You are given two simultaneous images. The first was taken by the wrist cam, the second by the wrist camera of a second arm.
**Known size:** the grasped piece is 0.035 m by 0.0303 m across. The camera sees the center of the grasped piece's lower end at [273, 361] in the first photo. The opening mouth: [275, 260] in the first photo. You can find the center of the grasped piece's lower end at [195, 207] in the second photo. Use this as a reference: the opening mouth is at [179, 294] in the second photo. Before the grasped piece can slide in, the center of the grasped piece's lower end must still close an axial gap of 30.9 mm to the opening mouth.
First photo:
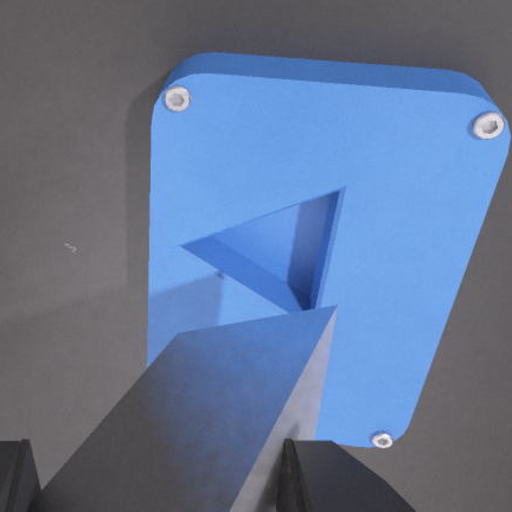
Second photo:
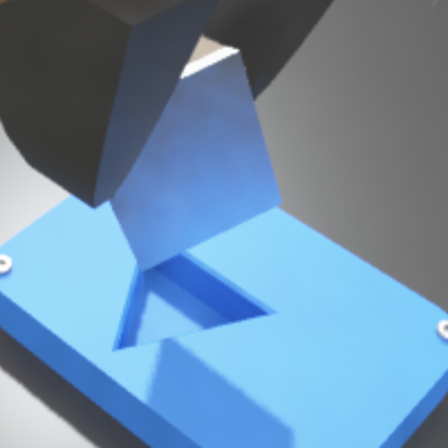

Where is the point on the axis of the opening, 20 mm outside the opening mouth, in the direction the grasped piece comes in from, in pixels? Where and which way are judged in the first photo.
[273, 316]

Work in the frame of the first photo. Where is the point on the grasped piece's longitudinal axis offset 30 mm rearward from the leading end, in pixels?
[207, 472]

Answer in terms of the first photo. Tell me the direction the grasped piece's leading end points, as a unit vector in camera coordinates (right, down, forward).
[0.49, -0.40, 0.78]

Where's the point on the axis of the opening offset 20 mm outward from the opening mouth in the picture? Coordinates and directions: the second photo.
[184, 237]

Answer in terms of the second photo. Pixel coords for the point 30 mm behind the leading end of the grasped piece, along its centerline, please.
[166, 130]

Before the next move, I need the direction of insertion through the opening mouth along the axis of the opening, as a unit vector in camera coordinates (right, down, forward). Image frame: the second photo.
[-0.03, 0.79, 0.61]

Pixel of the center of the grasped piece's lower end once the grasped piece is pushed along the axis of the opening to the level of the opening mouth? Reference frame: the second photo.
[186, 297]

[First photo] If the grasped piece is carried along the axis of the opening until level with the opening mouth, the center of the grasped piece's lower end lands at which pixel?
[276, 267]

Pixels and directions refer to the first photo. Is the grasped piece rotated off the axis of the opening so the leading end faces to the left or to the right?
right

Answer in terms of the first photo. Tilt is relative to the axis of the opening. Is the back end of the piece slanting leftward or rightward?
It slants leftward.

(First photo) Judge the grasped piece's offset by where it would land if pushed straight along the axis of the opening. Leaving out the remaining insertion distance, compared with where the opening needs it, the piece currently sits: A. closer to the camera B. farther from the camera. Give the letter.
B

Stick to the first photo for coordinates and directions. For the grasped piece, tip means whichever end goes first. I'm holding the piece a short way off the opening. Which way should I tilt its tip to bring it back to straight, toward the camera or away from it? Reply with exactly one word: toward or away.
toward

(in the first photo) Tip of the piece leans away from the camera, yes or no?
Yes

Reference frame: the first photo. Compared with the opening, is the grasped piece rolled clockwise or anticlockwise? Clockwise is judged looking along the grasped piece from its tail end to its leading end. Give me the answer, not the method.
anticlockwise

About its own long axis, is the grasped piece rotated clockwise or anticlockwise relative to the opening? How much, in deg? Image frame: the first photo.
anticlockwise, 2°
